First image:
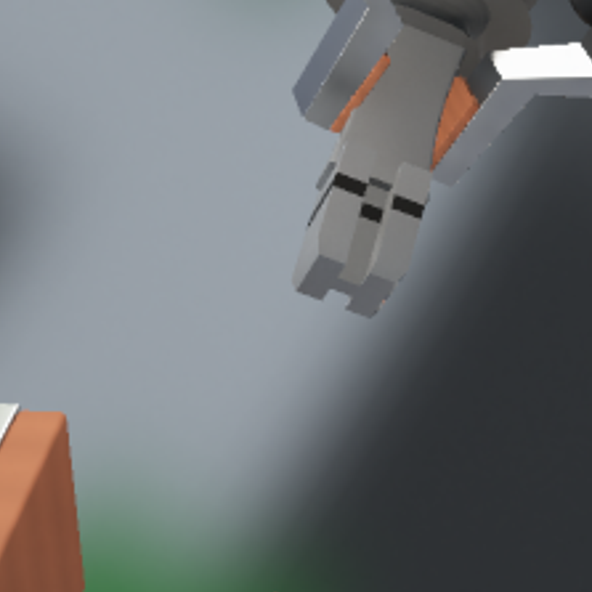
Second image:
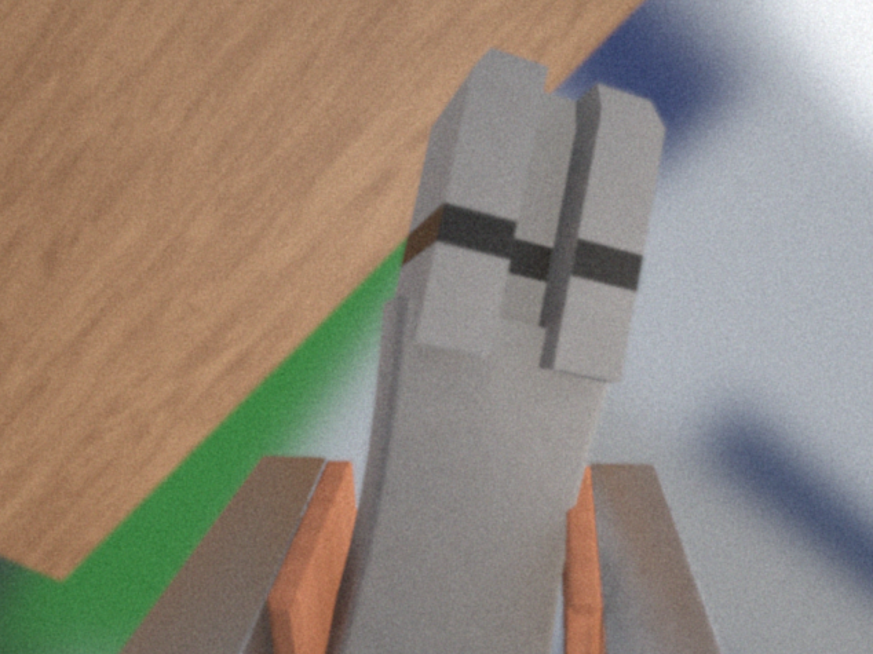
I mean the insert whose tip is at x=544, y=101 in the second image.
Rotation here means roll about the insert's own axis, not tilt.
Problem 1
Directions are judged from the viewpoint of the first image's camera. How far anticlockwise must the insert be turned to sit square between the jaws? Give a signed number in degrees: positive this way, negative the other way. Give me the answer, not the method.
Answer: -19
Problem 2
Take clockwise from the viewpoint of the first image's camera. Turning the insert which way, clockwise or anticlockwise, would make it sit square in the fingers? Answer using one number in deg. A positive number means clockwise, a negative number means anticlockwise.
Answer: 19
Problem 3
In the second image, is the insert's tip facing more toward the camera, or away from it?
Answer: away
